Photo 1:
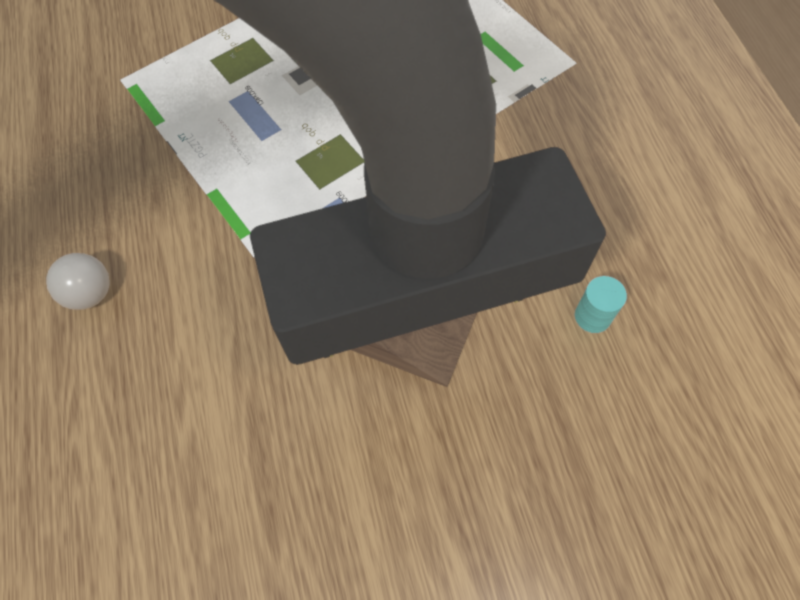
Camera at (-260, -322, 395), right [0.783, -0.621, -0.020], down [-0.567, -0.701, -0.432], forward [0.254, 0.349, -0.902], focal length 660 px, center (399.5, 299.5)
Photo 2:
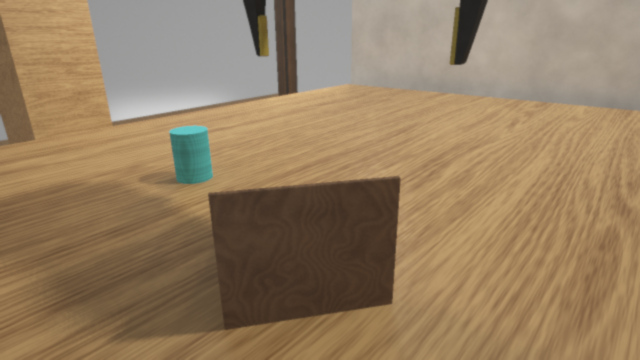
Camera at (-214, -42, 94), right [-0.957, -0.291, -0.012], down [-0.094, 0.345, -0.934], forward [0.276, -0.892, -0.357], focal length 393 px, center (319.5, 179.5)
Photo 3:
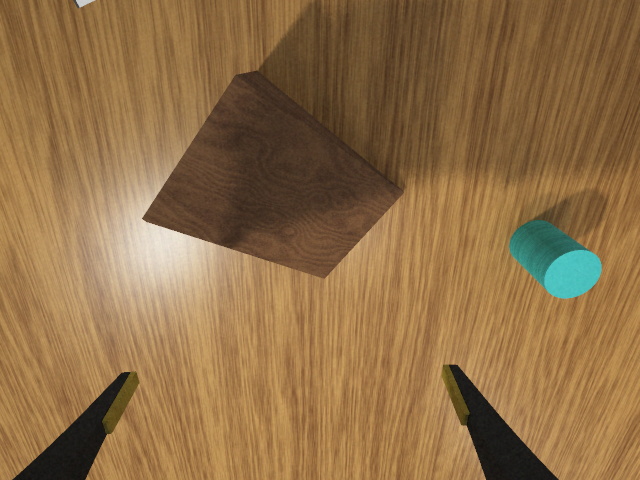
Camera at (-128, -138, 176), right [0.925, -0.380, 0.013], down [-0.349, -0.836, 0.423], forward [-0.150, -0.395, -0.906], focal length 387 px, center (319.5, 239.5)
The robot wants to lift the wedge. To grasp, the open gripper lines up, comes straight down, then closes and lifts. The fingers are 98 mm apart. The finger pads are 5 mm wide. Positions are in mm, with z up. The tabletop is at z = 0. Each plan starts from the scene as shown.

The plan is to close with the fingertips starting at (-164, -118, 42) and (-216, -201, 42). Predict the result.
It slips out of the fingers as they lift.

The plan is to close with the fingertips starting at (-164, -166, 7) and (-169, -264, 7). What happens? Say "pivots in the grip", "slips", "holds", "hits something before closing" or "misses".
hits something before closing
